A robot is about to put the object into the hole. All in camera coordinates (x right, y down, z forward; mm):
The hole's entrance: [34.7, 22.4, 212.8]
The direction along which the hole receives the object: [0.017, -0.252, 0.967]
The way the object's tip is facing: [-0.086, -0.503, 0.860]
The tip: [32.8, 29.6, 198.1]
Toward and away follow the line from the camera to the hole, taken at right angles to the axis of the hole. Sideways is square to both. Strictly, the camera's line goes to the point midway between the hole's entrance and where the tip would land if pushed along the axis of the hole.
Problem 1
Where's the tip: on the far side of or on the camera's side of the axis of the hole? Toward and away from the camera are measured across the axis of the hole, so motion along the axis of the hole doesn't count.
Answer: Far side

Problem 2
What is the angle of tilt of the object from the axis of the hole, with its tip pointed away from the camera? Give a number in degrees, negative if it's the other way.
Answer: -17

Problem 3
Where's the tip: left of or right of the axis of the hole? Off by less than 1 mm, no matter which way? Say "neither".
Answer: Left
